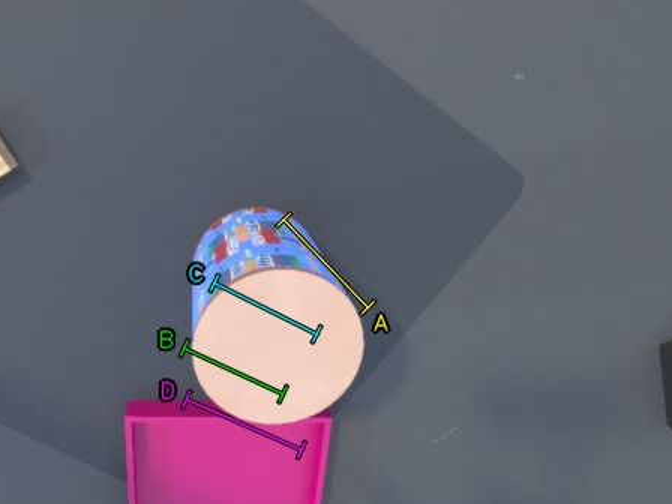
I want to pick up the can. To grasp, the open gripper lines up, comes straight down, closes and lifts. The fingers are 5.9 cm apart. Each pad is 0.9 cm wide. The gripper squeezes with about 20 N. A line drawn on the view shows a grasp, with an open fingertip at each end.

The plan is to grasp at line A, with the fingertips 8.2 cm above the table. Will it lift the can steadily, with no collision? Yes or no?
No
